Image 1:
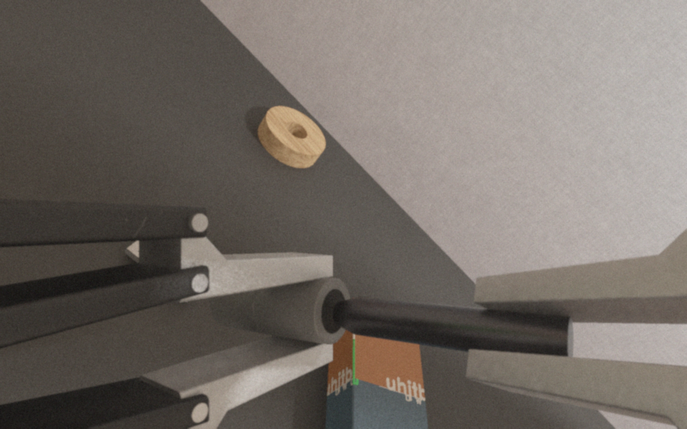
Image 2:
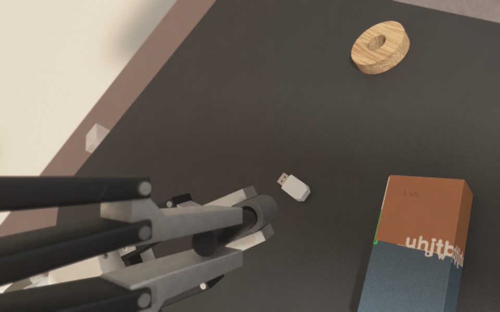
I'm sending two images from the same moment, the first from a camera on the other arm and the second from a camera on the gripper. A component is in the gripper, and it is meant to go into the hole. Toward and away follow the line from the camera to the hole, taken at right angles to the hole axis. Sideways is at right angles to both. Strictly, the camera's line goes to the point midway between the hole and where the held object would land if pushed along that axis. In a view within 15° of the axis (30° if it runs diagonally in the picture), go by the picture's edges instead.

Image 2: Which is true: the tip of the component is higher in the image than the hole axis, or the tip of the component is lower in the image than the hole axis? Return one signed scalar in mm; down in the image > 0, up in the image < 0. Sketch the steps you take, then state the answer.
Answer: Leading end at [249, 217], hole at [246, 217]
Gap along the axis ≈ 0.7 mm
Pushed straight in, it lands at [249, 217]
Its miss has a component of 1.8 px down in the image
Scale that way ≈ 1.54 px/mm
Offset = 1.8 / 1.54 = 1.2 mm
So: +1.2

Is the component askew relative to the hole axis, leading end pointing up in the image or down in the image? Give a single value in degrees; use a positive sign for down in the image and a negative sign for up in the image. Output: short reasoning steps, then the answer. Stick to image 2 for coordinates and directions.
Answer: Leading end at [249, 217]
50 mm back along its center line: [221, 233]
If it were straight, that would be at [222, 232]
The difference has a component of 0.3 px down in the image
At about 2.0 px/mm, that's 0.3 / 2.0 = 0.2 mm
Its tail end leans asin(0.2 / 50) = 0° that way
So: 0

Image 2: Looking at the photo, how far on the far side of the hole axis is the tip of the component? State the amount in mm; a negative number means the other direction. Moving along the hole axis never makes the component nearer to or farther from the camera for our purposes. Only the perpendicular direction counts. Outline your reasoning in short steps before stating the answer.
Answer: Image 2: leading end at [249, 217], hole at [246, 217]
Image 1: leading end at [339, 313], hole at [334, 311]
Let g be the gap along the axis, d the offset away from image 2's camera, and s the offset downward in image 2
s ≈ 1.1 mm
In image 2 it looks -1.6 mm out along the axis: 0.32 g + 0.95 d - 0.01 s = -1.6
In image 1 it looks 1.8 mm out along the axis: 0.84 g - 0.52 d + 0.17 s = 1.8
Solving: g = 0.7 mm, d = -1.9 mm
So: -1.9
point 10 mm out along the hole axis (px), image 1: [359, 314]
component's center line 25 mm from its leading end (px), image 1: [406, 321]
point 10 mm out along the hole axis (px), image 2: [241, 219]
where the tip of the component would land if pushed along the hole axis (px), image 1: [337, 312]
